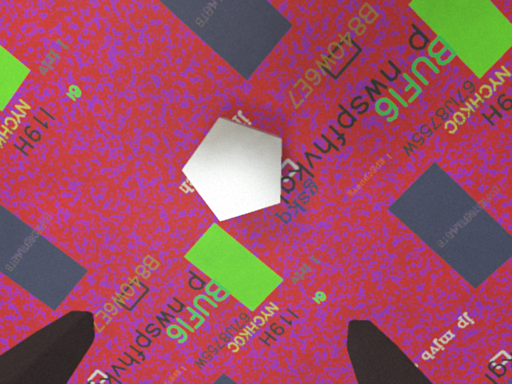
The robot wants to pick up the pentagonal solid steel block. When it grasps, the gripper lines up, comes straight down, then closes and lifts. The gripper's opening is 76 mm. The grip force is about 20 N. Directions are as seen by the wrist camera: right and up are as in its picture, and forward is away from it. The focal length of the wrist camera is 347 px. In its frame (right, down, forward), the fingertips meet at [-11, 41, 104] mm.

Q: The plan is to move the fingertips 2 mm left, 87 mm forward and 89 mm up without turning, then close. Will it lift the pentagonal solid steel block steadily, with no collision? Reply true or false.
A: false

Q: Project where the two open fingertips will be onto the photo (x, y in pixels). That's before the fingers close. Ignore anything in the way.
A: [164, 103] and [301, 107]

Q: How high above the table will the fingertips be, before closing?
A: 16 mm

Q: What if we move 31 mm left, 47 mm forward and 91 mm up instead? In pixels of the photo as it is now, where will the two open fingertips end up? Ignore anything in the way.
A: [73, 75] and [248, 80]

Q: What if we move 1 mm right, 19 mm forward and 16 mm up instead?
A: [121, 259] and [334, 266]

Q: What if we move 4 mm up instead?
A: [94, 310] and [347, 319]

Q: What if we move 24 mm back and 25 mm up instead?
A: [45, 255] and [375, 265]

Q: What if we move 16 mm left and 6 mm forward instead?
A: [52, 318] and [292, 326]

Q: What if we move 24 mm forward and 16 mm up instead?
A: [124, 258] and [330, 264]

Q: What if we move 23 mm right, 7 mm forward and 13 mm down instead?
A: [177, 356] and [414, 364]
